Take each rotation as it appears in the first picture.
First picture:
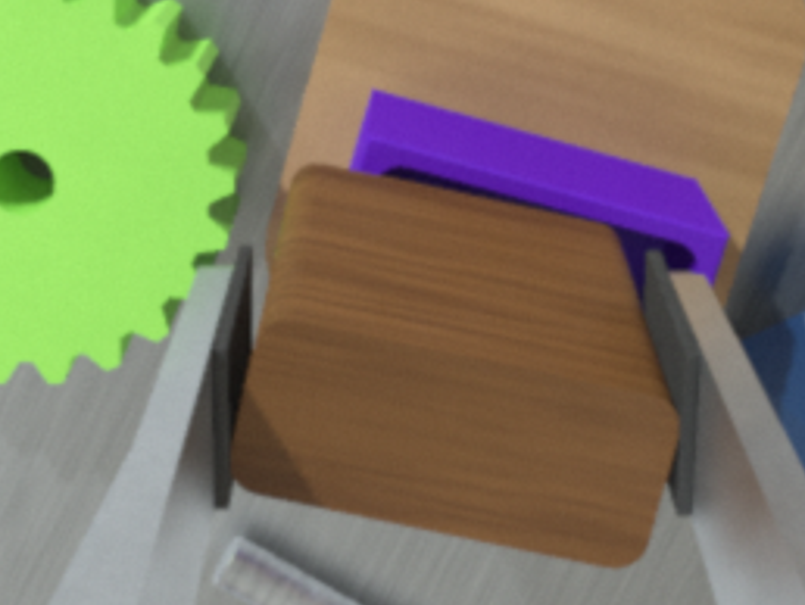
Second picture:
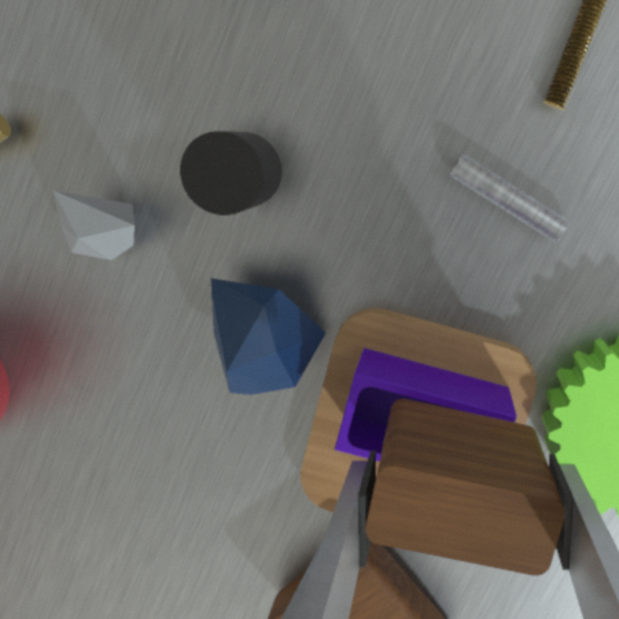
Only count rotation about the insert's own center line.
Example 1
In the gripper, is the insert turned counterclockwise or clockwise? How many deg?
clockwise, 12 degrees
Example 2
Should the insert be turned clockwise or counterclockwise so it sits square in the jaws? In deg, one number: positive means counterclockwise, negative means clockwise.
12
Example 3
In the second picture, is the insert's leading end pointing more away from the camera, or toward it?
away
